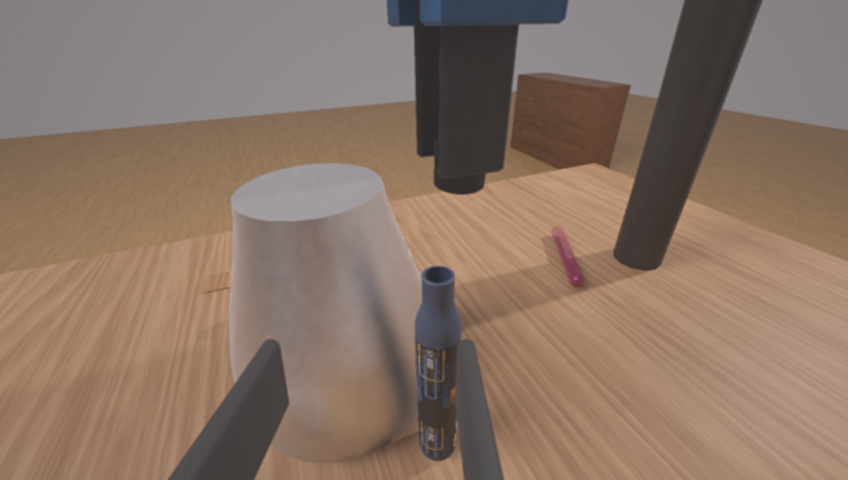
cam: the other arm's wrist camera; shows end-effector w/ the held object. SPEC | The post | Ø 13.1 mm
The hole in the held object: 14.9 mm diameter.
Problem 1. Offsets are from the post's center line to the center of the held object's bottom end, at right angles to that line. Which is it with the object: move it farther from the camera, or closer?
Move it closer to the camera, 11.5 mm.
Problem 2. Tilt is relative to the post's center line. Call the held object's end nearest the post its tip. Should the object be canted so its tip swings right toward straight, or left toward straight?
Right
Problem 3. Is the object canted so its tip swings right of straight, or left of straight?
Left
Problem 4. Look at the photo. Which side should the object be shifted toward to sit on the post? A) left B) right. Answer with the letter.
A
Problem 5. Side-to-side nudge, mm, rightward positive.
-7.0 mm
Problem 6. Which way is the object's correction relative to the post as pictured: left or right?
Left
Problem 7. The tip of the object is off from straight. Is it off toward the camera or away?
away
